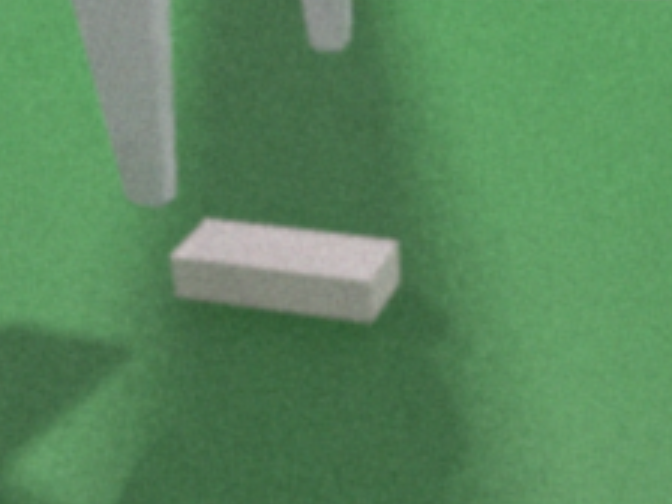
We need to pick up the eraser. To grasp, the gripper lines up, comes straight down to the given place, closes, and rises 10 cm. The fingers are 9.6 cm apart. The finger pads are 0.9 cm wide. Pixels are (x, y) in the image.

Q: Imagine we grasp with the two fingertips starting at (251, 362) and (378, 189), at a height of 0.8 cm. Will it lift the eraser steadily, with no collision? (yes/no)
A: yes
